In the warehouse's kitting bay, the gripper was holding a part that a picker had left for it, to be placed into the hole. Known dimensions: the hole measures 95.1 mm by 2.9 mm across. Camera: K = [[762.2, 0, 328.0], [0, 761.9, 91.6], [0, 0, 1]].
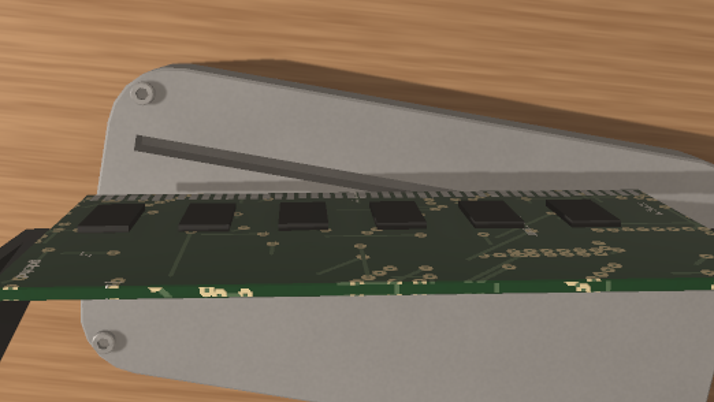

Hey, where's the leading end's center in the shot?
(366, 196)
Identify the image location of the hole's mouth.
(399, 188)
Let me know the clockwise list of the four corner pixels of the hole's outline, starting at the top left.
(142, 135), (652, 224), (648, 239), (140, 151)
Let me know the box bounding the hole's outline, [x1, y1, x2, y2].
[140, 135, 652, 239]
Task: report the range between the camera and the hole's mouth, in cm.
13.8 cm
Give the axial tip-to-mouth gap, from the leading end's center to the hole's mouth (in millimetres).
6.4
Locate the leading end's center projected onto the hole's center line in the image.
(403, 197)
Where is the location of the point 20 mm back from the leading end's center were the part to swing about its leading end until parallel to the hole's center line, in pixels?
(376, 231)
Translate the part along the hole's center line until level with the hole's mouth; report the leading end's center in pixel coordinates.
(364, 187)
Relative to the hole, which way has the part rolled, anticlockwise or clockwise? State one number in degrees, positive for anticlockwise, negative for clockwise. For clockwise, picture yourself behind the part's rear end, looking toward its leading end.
10.3
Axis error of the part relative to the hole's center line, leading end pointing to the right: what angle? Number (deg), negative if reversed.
-1.1
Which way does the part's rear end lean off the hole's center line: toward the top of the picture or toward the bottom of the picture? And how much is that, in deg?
0.0°
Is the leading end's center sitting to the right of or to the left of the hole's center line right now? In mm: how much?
6.3 mm left
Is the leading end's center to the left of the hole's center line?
yes
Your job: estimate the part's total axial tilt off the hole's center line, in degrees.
1.1
